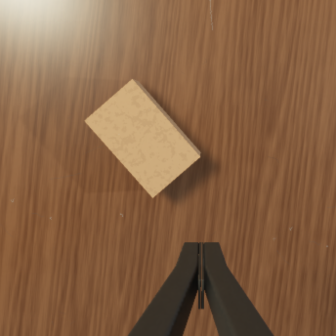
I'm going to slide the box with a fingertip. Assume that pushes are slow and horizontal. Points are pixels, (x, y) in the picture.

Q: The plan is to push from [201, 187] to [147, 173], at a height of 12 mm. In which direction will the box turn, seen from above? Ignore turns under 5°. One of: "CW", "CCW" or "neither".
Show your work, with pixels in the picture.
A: In the picture, it goes mostly left.
The center of mass is at [145, 137].
The push's line passes below the center of mass.
Pushing left, below the center of mass, turns it clockwise.
Answer: CW
